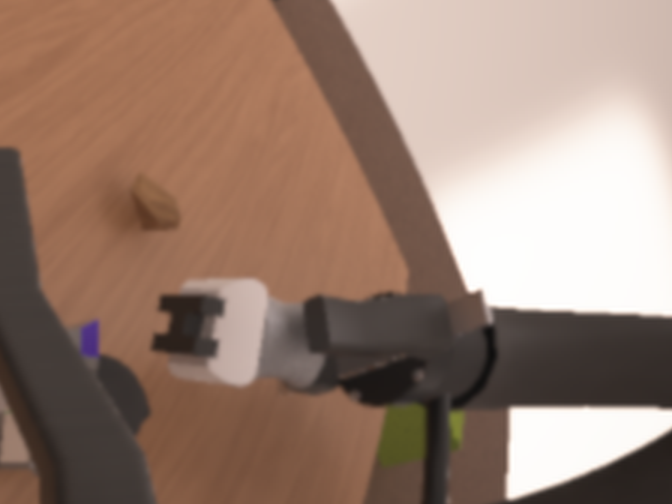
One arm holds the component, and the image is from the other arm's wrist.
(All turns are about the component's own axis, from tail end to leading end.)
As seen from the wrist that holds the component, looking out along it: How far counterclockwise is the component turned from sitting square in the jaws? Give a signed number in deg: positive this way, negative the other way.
+18
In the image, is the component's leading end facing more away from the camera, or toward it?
Toward
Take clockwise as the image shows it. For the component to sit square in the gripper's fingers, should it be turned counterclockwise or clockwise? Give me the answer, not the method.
Counterclockwise
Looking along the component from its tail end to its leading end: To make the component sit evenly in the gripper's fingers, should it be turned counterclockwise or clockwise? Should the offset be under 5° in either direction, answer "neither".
Clockwise
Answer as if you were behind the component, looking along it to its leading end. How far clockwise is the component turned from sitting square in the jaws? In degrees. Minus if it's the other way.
-18
